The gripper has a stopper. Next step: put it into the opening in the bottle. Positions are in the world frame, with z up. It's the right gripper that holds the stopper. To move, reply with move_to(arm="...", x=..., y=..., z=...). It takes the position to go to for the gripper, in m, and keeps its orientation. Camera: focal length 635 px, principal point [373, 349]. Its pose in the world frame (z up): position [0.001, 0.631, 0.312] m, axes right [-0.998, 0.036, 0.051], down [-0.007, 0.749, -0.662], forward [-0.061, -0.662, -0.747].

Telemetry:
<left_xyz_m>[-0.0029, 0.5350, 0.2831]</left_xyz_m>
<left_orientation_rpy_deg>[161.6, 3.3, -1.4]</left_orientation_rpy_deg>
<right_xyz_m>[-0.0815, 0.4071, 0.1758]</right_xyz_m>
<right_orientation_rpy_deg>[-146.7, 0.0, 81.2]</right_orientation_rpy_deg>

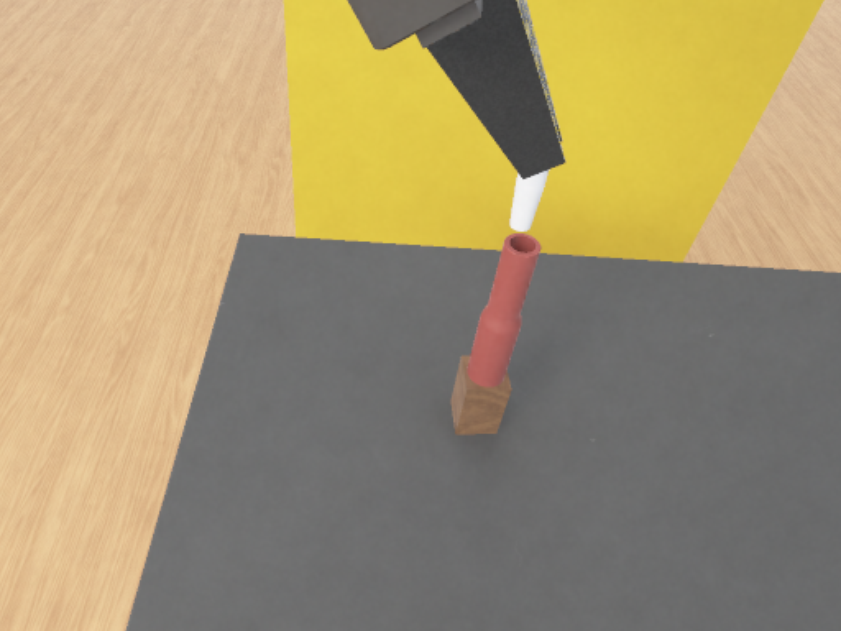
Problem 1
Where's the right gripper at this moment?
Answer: [-0.0815, 0.4071, 0.1758]
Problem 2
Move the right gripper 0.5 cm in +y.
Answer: move_to(arm="right", x=-0.0815, y=0.4121, z=0.1758)
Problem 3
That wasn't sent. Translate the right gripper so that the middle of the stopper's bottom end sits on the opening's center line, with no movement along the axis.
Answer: move_to(arm="right", x=-0.0848, y=0.4078, z=0.1758)
